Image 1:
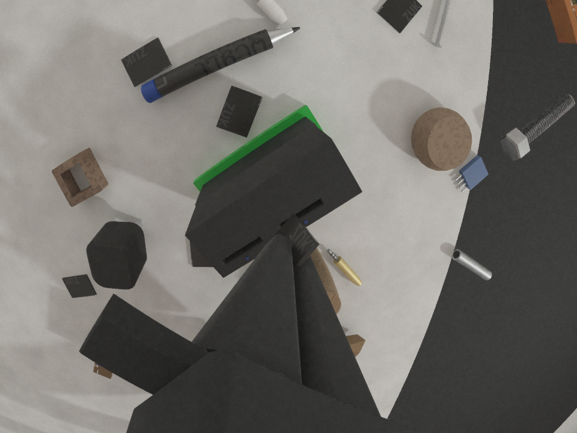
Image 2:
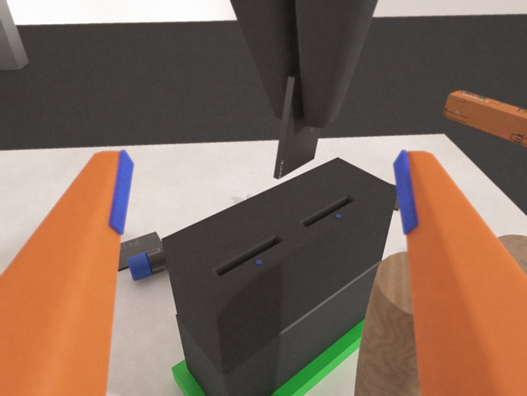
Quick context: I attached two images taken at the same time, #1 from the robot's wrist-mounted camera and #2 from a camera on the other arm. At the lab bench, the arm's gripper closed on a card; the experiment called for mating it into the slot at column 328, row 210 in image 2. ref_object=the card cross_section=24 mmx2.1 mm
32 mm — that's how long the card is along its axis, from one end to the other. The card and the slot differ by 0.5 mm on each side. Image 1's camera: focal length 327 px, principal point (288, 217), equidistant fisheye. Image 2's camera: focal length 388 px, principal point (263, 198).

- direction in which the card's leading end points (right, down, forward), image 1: [-0.25, -0.33, 0.91]
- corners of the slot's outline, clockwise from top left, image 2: (301, 221), (347, 196), (353, 199), (307, 226)
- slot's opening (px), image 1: (300, 214)
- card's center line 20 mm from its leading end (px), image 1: (288, 253)
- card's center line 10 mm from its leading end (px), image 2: (299, 140)
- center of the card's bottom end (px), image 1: (277, 234)
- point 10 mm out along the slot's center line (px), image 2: (330, 188)
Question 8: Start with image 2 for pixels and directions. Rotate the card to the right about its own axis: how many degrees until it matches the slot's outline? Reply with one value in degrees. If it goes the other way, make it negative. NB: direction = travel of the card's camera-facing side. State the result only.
-16
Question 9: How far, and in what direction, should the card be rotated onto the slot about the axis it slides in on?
16 degrees clockwise
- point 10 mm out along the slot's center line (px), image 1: (303, 223)
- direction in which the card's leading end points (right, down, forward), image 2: [-0.12, 0.86, 0.49]
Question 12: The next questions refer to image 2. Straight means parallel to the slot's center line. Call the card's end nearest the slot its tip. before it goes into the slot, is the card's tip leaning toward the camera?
yes
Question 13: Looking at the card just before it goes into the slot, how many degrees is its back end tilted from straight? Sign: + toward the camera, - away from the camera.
-7°
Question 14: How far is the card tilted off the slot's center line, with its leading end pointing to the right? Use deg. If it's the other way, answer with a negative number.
-6
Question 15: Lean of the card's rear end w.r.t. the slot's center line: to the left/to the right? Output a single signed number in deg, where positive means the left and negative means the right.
-6
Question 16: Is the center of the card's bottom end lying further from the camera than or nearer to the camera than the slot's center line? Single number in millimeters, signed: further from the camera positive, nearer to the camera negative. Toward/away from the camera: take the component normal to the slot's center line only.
-3.8
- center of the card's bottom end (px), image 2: (294, 168)
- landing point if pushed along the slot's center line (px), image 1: (274, 216)
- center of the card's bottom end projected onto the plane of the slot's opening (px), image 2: (292, 213)
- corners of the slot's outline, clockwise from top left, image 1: (278, 225), (320, 199), (323, 203), (282, 229)
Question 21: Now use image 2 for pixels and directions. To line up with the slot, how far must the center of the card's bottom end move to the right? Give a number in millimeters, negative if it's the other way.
13.0
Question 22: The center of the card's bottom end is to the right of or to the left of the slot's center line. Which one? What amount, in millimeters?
13.0 mm left
